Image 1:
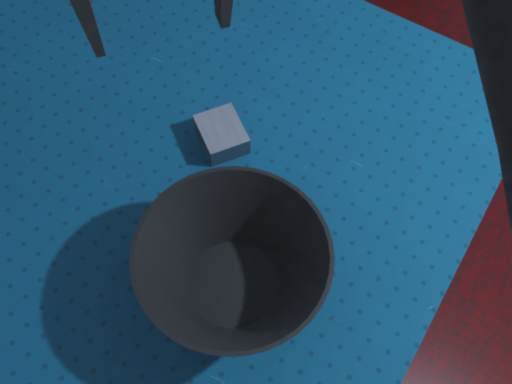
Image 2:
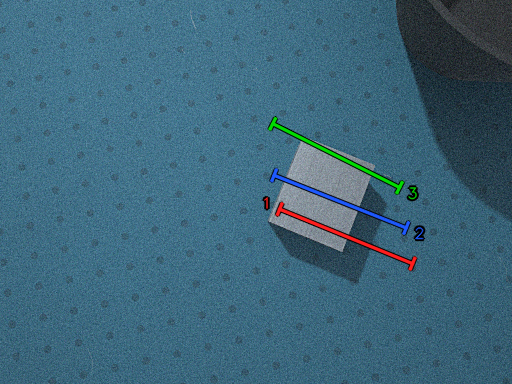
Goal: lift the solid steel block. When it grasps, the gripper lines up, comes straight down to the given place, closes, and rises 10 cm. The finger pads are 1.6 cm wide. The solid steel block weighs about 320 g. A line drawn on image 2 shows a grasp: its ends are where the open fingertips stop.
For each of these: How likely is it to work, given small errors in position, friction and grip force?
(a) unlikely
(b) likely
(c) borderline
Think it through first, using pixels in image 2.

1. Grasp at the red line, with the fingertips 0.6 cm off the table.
Open fingertips: [279, 209] and [412, 263]
Way in: a finger hits the solid steel block at [270, 216].
Answer: a
